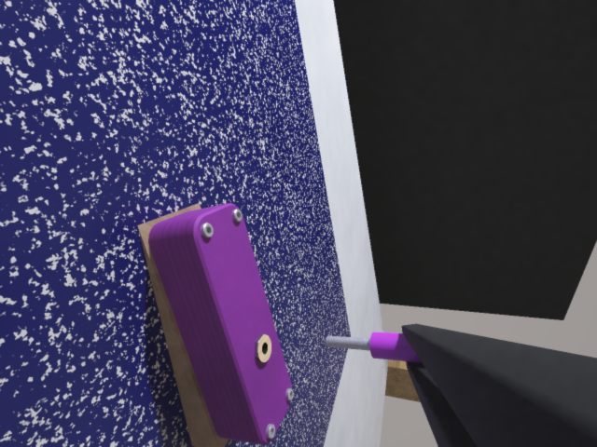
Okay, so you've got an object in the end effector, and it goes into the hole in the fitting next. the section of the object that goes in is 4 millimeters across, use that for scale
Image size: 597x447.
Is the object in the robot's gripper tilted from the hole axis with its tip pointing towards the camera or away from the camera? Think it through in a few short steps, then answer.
If it were straight, the object would be seen about 69° from end-on
It's seen about 65° from end-on
Its rear end leans 69 - 65 = 4° towards the camera, so its tip points away from the camera
So: Away
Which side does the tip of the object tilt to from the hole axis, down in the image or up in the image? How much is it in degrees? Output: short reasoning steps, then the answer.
Tip at (326, 341)
20 mm back along its center line: (379, 345)
If it were straight, that would be at (380, 341)
The difference has a component of 3.4 px down in the image
At about 3.08 px/mm, that's 3.4 / 3.08 = 1.1 mm
Its rear end leans asin(1.1 / 20) = 3° that way, so its tip points up in the image
So: Up, 3°
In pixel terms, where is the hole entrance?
(264, 348)
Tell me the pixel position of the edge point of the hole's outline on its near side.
(261, 348)
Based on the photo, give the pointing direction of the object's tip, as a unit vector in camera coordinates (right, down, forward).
[-0.86, 0.11, 0.49]
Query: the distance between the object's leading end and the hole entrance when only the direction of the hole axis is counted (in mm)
25.2 mm
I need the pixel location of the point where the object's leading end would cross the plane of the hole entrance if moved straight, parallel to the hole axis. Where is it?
(268, 340)
